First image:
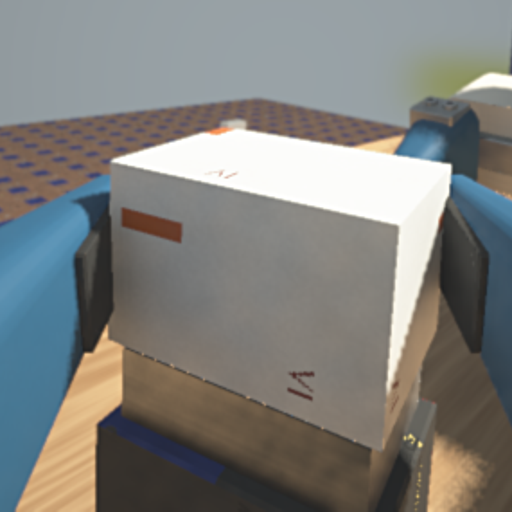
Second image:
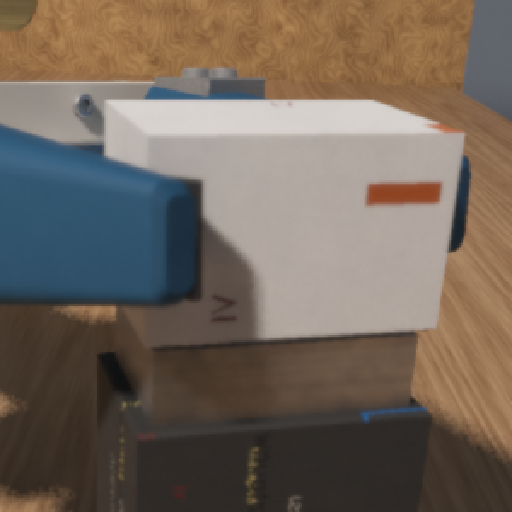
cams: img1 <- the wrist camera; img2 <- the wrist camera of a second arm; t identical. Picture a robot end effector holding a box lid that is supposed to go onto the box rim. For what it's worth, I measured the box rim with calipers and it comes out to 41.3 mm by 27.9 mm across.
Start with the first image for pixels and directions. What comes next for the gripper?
It's lined up and straight, so slide it straight on.

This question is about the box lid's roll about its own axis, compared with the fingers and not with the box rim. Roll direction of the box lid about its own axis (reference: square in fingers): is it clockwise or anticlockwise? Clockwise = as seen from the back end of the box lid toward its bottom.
clockwise
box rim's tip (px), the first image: (278, 344)
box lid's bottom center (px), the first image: (278, 336)
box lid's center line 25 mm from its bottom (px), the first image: (286, 188)
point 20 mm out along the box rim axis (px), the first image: (284, 227)
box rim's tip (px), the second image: (260, 311)
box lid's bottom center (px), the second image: (261, 304)
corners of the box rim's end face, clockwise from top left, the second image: (116, 290), (347, 279), (418, 335), (153, 351)
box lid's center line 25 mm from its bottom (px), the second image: (272, 144)
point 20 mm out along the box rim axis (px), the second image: (269, 186)
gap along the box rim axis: 1.3 mm
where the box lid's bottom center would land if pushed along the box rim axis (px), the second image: (260, 312)
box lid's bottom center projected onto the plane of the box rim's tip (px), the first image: (278, 343)
